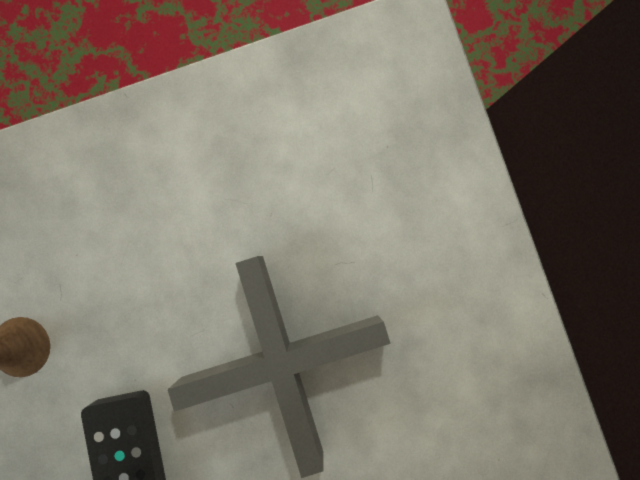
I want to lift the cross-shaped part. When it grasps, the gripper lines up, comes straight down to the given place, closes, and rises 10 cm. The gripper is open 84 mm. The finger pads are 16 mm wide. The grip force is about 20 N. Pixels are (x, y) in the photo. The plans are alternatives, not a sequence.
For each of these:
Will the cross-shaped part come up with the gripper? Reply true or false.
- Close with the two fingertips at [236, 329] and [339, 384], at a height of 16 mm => true
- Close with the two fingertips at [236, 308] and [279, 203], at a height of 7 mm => false
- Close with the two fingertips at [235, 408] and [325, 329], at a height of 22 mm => false
